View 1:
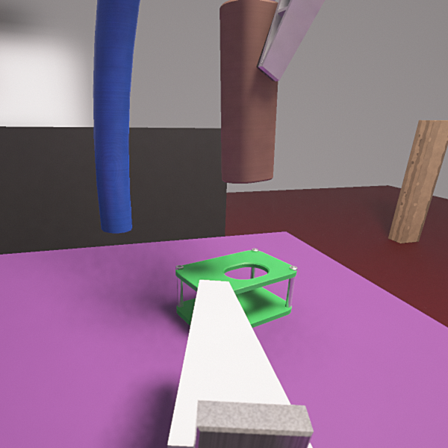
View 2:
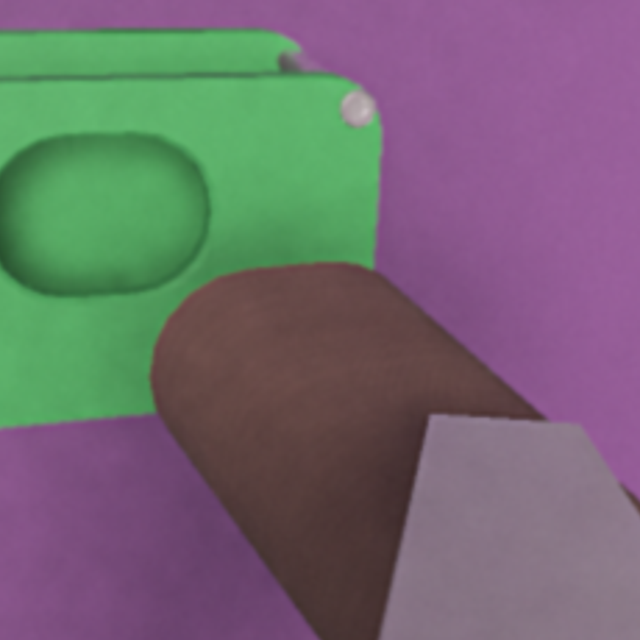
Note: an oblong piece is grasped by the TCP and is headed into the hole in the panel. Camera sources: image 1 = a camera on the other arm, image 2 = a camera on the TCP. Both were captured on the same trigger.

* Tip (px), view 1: (247, 179)
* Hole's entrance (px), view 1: (246, 270)
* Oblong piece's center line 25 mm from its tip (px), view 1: (248, 141)
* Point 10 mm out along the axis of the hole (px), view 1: (247, 259)
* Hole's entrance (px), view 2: (102, 219)
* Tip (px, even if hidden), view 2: (283, 357)
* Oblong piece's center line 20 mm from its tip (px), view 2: (338, 418)
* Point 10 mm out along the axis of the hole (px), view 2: (117, 238)
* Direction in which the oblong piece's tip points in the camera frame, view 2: [-0.44, -0.47, 0.77]
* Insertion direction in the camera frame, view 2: [-0.41, -0.45, 0.80]
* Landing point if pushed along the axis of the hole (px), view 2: (144, 200)
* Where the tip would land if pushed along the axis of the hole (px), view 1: (241, 273)

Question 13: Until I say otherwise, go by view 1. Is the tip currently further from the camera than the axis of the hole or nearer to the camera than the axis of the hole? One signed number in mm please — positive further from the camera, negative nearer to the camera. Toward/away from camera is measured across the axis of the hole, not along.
-7

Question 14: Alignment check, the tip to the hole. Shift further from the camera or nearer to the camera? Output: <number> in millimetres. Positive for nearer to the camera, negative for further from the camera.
-7

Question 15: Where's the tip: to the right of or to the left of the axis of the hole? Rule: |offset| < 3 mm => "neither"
Left

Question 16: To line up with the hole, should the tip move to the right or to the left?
Right

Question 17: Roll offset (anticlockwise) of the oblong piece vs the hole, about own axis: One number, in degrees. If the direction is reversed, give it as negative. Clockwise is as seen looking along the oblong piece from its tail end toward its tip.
1

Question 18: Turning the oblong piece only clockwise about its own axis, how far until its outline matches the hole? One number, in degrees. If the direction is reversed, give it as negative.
1

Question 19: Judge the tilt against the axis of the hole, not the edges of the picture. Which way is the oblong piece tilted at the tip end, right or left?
Right

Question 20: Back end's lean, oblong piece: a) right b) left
b

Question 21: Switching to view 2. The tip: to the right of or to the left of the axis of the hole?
Right

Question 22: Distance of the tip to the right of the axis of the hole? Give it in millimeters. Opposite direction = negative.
7

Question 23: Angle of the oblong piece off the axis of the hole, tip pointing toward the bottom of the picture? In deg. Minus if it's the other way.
-2

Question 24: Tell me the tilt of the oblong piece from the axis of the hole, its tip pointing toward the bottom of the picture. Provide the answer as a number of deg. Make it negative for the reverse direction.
-2
